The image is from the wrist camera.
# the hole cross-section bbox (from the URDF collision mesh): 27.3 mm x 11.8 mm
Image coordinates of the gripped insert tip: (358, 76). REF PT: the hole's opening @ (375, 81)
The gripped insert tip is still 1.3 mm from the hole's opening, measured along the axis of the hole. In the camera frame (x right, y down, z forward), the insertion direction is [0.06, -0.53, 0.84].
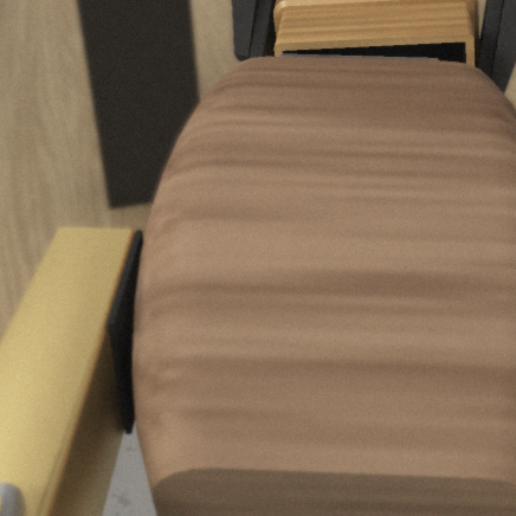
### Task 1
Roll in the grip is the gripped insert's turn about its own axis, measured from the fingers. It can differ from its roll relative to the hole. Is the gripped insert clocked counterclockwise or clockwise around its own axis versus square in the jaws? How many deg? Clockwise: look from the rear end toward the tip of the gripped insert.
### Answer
0°
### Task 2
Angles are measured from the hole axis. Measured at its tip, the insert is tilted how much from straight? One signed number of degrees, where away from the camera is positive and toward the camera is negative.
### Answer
-13°
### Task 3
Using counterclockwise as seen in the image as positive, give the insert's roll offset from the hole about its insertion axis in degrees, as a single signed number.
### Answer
-6
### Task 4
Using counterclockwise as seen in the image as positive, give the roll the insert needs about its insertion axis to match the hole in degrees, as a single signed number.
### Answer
6
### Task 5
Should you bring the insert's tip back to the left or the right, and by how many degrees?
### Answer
The right, 2°
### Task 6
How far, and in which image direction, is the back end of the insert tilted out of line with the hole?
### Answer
2° to the right
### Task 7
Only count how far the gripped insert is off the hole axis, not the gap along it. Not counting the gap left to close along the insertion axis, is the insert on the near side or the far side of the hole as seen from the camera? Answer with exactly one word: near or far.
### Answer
near
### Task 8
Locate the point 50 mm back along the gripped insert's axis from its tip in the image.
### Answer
(350, 360)
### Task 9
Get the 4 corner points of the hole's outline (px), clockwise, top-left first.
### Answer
(282, 50), (465, 41), (466, 111), (290, 118)
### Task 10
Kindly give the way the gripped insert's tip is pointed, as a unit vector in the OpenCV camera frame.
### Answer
[0.04, -0.71, 0.70]
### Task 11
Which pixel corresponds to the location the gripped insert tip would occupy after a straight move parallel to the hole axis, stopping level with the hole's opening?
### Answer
(358, 72)
